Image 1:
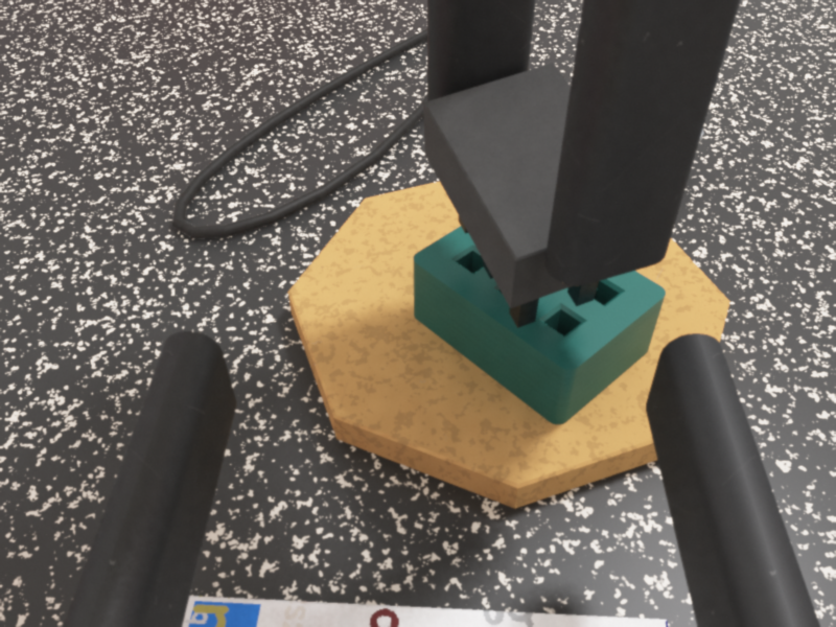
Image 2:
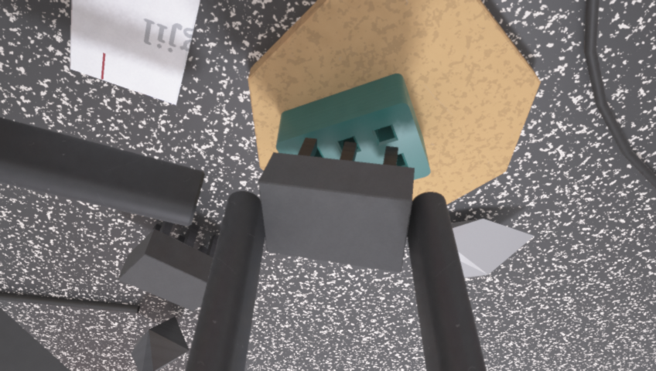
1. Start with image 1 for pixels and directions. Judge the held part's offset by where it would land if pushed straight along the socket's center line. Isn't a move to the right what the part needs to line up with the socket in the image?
Yes
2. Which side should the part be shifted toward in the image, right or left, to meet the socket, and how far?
Right, 2.9 mm
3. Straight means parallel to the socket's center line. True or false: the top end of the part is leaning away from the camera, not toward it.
False
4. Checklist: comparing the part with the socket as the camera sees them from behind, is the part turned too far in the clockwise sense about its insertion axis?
Yes
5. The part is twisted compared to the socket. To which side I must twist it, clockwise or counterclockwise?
Counterclockwise
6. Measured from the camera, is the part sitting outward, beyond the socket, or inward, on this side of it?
Inward
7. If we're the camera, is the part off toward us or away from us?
toward us
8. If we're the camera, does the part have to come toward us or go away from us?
away from us
